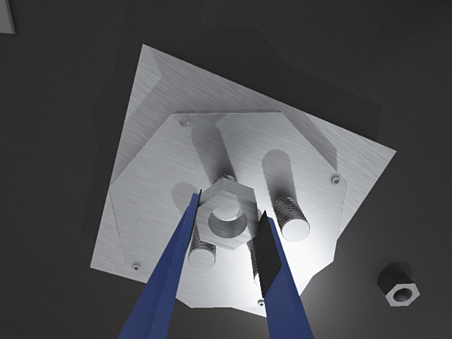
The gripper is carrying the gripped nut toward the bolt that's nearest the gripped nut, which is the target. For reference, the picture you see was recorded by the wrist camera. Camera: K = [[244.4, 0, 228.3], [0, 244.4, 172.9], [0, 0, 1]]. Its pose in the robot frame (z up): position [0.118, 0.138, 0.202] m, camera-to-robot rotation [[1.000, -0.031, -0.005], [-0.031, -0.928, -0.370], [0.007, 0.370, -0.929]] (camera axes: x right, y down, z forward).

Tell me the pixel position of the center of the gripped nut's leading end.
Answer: (227, 206)

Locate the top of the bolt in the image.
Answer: (225, 206)

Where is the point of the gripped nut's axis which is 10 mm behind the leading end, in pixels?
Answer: (227, 215)

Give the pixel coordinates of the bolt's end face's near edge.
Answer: (225, 193)

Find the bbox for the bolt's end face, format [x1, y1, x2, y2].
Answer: [211, 193, 239, 218]

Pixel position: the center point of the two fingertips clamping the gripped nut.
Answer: (228, 213)

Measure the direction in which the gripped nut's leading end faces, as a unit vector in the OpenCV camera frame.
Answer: [-0.01, -0.37, 0.93]

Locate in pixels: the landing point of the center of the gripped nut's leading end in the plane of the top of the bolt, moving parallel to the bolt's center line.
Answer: (227, 197)

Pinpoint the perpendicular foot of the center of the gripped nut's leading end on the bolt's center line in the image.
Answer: (225, 215)

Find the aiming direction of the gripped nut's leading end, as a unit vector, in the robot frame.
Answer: [0.00, 0.00, -1.00]

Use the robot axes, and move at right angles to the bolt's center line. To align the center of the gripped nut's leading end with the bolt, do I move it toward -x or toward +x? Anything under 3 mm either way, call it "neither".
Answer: neither

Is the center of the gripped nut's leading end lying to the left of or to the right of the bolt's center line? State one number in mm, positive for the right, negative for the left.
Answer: 1

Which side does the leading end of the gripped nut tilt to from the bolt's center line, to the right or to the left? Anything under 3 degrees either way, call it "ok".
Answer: ok

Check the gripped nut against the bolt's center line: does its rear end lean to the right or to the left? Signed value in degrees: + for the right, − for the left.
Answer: 0

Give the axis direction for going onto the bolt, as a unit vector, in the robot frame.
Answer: [0.00, 0.00, -1.00]

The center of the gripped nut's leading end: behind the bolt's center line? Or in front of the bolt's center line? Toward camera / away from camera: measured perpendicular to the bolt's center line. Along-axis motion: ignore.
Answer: in front

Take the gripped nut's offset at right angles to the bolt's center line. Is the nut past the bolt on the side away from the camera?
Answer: No

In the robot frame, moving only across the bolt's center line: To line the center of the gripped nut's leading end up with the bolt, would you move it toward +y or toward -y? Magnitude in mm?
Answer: -y, 6 mm
